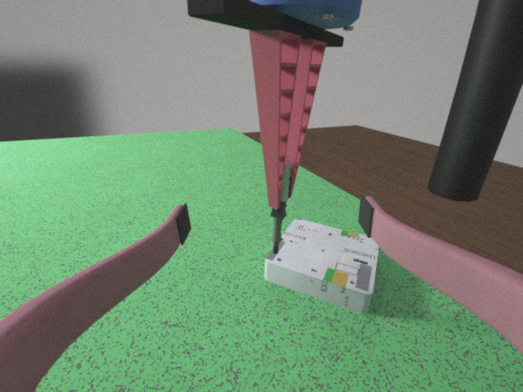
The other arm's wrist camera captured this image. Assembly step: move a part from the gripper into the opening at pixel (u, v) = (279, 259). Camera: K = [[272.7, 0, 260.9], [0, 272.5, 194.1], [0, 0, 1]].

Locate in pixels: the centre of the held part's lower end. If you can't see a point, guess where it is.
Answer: (275, 252)

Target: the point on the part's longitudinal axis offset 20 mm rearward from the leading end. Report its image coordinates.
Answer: (277, 228)

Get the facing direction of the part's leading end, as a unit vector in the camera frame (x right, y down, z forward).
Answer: [-0.04, 0.90, 0.43]

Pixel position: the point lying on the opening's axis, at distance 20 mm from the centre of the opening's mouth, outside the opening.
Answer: (281, 239)

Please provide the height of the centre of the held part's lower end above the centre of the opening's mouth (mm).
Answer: 26.7 mm

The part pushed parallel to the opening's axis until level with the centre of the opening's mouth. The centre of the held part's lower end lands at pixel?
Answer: (273, 282)

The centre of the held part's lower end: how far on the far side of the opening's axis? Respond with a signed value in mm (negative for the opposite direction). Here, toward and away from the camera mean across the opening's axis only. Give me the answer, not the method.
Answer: -27.0

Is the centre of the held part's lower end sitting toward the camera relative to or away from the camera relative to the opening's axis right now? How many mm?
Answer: toward, 27.0 mm

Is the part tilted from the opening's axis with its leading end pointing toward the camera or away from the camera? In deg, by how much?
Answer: away, 1°
